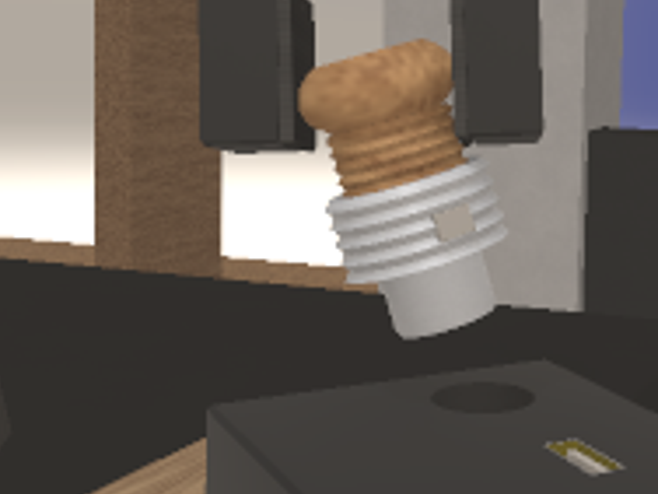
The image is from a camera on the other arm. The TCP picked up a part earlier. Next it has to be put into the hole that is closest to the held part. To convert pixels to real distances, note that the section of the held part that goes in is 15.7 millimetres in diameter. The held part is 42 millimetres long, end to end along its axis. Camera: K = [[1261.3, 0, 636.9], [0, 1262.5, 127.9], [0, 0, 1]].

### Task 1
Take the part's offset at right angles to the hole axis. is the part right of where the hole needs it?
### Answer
no

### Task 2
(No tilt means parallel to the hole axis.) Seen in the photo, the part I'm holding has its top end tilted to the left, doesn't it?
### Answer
Yes

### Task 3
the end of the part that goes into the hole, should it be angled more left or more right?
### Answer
left
